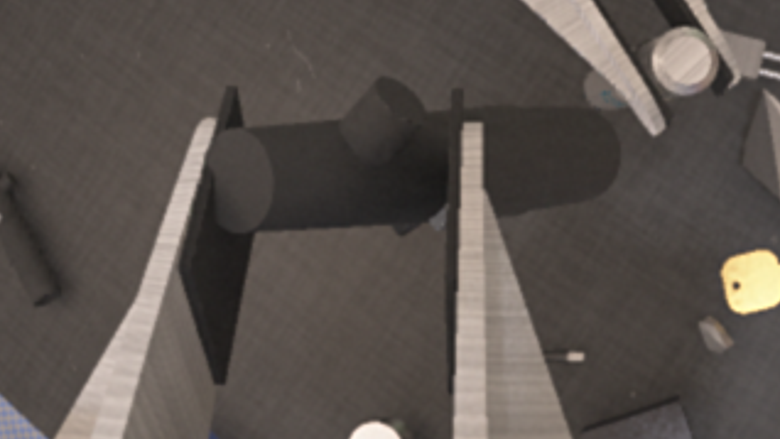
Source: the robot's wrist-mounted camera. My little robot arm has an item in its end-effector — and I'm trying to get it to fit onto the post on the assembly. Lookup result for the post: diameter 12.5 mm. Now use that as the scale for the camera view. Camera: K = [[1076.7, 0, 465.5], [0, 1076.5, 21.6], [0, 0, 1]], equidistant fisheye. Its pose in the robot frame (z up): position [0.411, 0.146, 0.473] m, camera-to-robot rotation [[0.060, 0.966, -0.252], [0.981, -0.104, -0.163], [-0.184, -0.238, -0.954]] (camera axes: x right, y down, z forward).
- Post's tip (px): x=687, y=60
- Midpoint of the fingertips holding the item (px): x=350, y=151
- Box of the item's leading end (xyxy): [537, 106, 621, 201]

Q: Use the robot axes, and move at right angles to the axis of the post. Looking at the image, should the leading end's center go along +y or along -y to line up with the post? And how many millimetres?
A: +y, 22.1 mm

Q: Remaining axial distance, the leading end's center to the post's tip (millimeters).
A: Hard to tell when looking along the axis: probably 0 to 17 mm. A side view would settle it.
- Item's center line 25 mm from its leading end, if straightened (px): x=593, y=158

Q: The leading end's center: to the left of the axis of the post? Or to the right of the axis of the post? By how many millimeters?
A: Left, 21.0 mm

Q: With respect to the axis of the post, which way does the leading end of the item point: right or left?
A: Right

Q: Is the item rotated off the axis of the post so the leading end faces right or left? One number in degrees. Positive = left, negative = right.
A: -33
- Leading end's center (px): x=578, y=154
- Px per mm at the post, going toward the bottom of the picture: 5.5

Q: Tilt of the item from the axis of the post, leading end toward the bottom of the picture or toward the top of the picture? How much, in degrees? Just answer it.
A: Up, 1 deg

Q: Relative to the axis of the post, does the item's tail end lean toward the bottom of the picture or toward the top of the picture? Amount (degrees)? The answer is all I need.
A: Down, 1 deg
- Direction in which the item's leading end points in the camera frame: [0.55, 0.06, 0.83]
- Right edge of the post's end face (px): x=710, y=60
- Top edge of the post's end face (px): x=687, y=36

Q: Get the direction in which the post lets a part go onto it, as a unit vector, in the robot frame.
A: [-0.15, -0.16, -0.97]
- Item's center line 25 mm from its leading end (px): x=502, y=161
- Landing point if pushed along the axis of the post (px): x=574, y=153

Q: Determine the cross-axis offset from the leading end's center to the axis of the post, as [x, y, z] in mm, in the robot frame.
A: [-15.2, 22.1, -1.2]

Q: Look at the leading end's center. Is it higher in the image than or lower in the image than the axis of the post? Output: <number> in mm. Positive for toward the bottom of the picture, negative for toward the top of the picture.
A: 16.7

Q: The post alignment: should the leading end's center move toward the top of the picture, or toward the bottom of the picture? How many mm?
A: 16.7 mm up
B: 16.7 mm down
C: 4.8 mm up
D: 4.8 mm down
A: A
